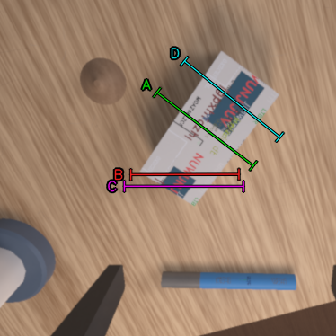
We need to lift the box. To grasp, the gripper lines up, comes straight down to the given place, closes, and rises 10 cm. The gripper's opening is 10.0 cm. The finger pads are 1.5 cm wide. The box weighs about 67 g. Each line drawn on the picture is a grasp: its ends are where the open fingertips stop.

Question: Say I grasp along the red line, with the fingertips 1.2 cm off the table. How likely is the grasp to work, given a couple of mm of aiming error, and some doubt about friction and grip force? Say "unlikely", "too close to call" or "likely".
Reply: unlikely
